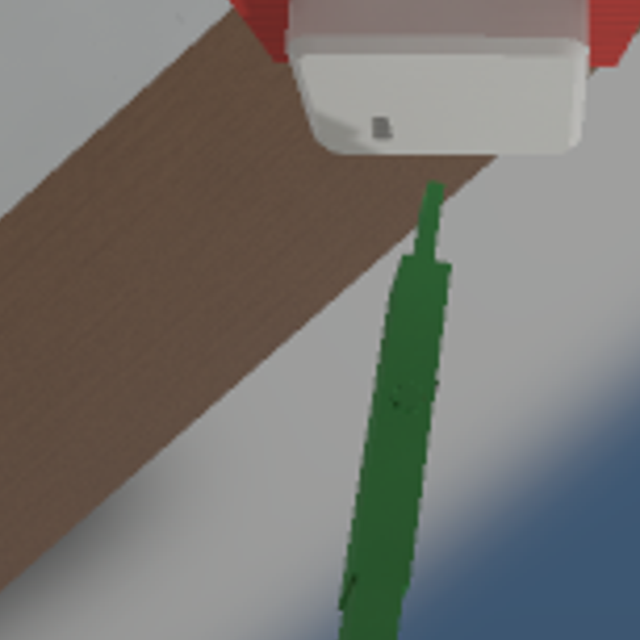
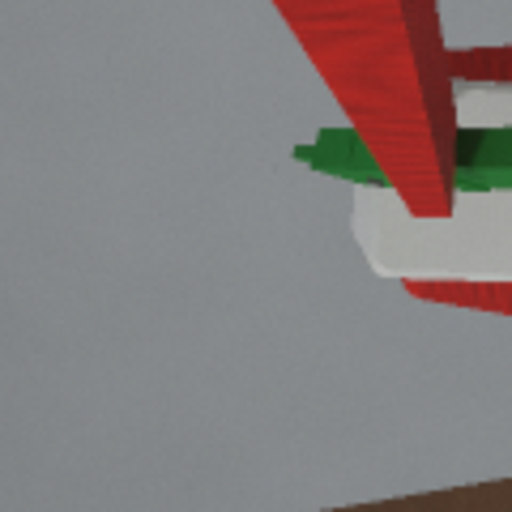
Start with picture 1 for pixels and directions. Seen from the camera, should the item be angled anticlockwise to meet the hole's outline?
Yes
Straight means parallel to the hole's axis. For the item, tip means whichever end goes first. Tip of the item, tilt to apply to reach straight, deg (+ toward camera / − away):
18°
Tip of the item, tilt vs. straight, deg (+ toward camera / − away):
-18°
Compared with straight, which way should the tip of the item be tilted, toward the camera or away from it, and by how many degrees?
Toward the camera, 18°
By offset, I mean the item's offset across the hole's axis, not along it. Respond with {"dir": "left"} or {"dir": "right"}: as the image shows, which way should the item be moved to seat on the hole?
{"dir": "left"}
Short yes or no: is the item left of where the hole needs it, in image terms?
No
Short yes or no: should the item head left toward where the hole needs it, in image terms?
Yes
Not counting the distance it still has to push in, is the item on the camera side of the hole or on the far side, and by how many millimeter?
On the far side, 15 mm.
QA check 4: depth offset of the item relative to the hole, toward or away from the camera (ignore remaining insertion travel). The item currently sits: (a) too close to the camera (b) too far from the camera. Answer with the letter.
b
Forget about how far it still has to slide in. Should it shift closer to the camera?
Yes
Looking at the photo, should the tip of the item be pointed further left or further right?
It should be pointed further left.
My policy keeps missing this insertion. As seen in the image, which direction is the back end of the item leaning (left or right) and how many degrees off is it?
Left, 5 degrees
